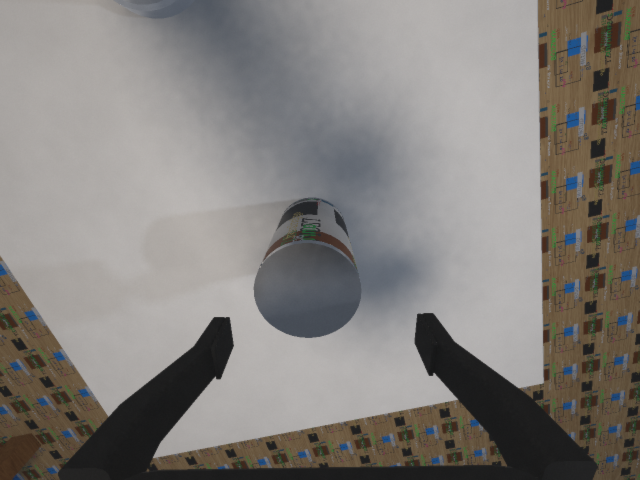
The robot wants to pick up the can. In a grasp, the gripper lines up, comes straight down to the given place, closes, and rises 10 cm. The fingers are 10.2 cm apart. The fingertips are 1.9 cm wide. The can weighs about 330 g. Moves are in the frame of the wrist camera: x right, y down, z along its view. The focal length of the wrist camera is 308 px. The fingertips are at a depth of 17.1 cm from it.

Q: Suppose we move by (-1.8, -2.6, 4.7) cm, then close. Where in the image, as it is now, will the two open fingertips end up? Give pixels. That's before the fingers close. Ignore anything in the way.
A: (226, 275) and (370, 272)

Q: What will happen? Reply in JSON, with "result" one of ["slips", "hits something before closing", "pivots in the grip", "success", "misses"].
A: {"result": "success"}
